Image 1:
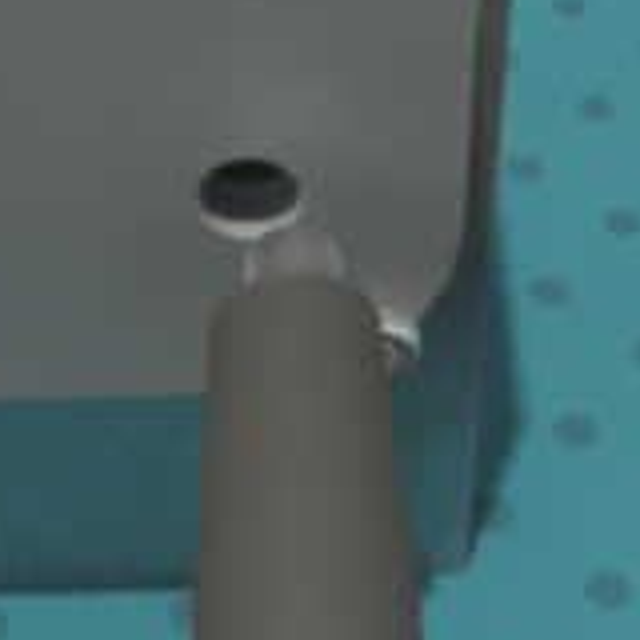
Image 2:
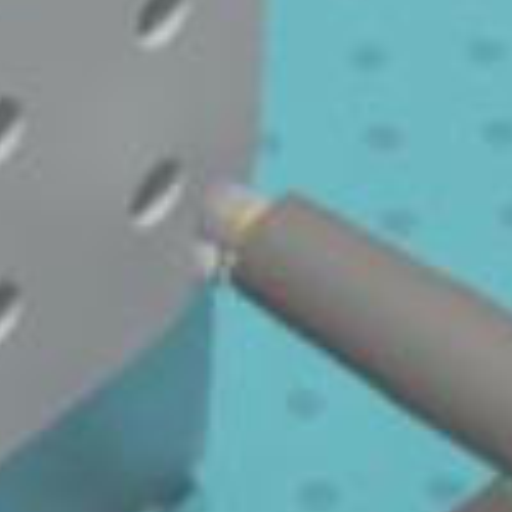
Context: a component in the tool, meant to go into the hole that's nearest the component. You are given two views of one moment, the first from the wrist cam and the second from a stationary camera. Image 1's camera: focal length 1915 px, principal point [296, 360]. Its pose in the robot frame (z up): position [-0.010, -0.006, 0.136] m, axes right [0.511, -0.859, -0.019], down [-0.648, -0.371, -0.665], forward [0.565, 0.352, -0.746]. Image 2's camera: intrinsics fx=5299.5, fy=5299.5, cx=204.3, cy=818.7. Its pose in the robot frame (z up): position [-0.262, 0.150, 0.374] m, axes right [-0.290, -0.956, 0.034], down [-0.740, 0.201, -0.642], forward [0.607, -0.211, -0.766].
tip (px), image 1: [293, 256]
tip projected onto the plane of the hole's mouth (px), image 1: [292, 210]
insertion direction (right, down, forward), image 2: [-0.75, -0.52, 0.41]
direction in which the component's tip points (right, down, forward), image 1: [-0.03, -0.75, 0.66]
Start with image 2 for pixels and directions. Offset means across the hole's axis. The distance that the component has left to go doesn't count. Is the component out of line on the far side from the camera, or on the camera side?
On the far side from the camera, 3 mm.
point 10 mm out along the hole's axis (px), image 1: [249, 313]
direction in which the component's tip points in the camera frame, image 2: [-0.76, -0.52, 0.40]
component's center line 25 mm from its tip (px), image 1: [305, 585]
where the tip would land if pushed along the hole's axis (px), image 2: [177, 185]
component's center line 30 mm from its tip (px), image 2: [476, 373]
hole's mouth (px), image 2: [157, 192]
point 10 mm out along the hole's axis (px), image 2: [243, 246]
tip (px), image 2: [213, 208]
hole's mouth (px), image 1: [249, 199]
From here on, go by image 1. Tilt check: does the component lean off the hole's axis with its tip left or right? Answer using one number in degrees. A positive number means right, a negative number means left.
-1
